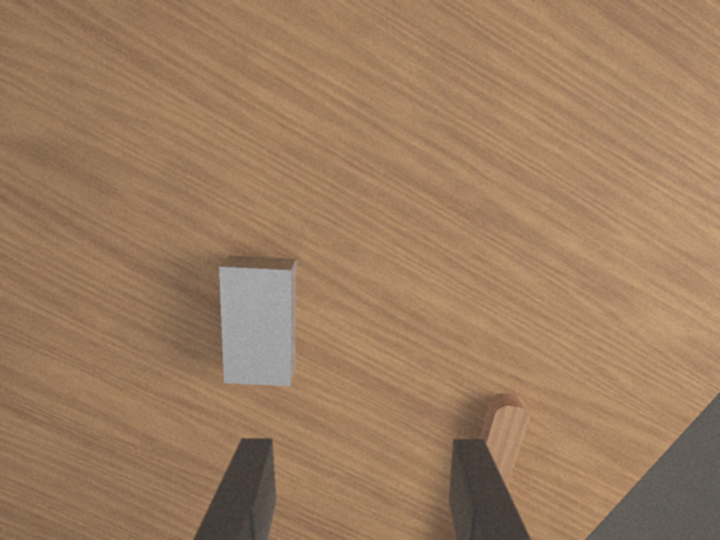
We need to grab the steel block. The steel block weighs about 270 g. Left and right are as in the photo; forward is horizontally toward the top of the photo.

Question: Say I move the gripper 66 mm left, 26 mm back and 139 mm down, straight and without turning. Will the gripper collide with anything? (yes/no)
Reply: yes
